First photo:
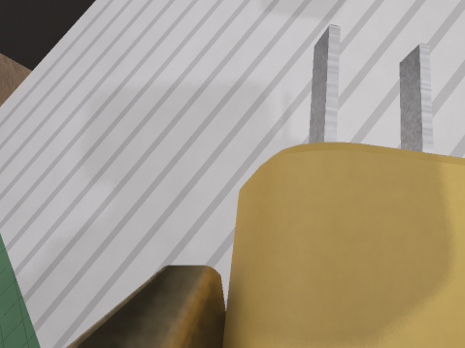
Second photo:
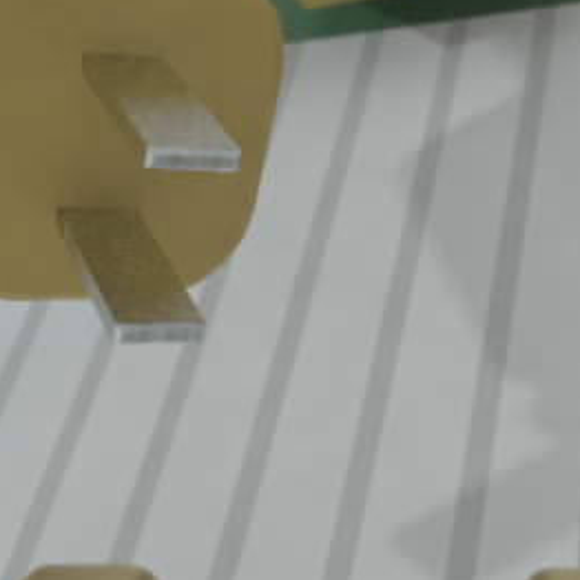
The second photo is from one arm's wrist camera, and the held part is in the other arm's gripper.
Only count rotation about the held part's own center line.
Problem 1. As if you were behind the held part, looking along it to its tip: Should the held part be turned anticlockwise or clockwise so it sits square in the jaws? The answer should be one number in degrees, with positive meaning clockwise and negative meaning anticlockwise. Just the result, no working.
-22
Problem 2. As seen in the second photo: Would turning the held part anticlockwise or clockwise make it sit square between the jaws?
Clockwise
